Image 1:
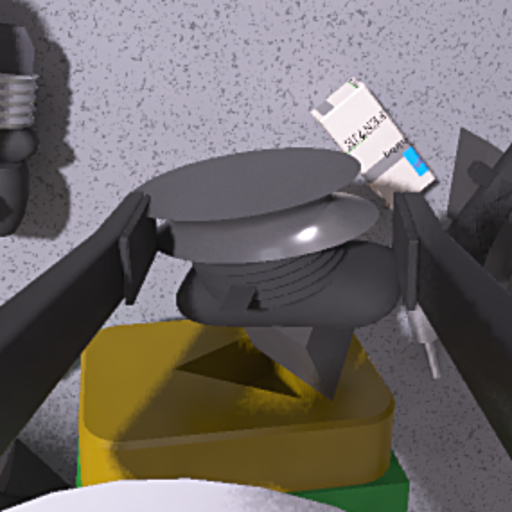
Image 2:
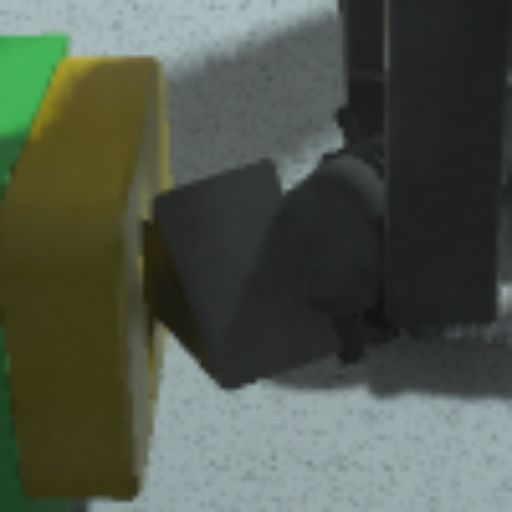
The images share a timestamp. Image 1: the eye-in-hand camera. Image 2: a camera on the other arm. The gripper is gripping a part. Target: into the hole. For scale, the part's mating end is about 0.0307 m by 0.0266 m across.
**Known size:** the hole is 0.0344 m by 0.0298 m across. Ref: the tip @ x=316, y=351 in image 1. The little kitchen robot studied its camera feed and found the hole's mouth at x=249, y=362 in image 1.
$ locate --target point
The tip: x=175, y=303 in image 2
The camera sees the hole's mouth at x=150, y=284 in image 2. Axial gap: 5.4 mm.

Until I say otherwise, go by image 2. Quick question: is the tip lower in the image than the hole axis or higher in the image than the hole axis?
lower

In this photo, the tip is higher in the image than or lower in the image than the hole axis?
lower

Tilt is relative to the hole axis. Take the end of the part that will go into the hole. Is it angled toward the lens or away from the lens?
Toward the lens

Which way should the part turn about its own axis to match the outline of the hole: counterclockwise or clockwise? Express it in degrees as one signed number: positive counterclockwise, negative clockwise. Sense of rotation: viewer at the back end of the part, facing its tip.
35

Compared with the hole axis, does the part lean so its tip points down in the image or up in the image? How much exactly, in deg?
down, 19 deg

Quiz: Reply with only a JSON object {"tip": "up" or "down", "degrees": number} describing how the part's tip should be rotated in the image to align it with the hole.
{"tip": "up", "degrees": 19}

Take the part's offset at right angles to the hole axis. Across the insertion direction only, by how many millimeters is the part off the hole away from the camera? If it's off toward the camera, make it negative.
-17 mm

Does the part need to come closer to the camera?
No.
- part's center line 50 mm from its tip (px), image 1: x=242, y=198
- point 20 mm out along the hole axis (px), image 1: x=250, y=292
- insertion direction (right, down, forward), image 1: [-0.01, 0.96, 0.30]
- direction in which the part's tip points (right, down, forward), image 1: [0.38, 0.80, 0.46]
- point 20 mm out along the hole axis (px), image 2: x=274, y=285
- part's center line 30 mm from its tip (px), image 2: x=352, y=242
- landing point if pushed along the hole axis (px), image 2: x=139, y=302
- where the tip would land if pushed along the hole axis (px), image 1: x=315, y=369
